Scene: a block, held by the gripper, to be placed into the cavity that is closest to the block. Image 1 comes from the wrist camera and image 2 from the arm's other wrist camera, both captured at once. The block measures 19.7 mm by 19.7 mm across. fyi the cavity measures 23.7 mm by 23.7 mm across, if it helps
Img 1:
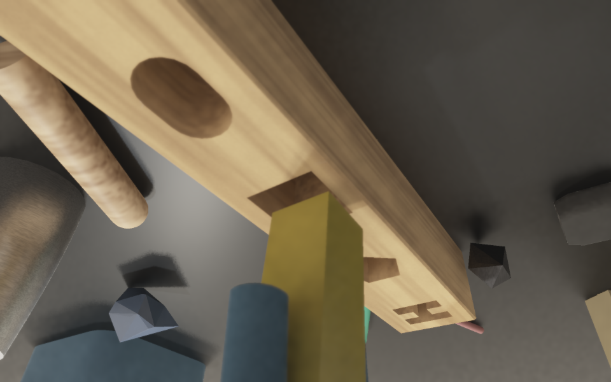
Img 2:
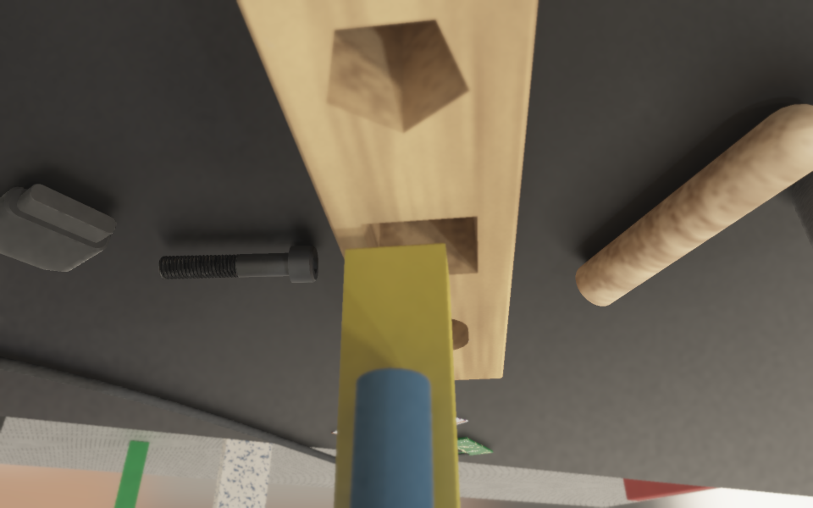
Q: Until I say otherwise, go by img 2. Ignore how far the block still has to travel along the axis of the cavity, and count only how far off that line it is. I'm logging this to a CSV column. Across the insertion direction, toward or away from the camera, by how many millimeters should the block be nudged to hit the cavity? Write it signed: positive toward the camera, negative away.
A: -2.4

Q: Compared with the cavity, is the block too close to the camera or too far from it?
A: Too close

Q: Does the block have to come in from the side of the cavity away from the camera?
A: No

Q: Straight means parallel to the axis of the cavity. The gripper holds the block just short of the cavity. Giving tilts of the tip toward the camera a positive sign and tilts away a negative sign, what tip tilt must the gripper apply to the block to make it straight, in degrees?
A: -4°

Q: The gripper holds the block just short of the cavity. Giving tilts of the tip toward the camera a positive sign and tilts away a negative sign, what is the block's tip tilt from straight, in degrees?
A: +4°

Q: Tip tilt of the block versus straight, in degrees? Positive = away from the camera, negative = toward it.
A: -4°

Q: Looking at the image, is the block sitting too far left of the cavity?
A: Yes

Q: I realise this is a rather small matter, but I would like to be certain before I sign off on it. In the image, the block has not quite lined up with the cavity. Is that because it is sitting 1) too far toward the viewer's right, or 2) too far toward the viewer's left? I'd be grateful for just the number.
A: 2
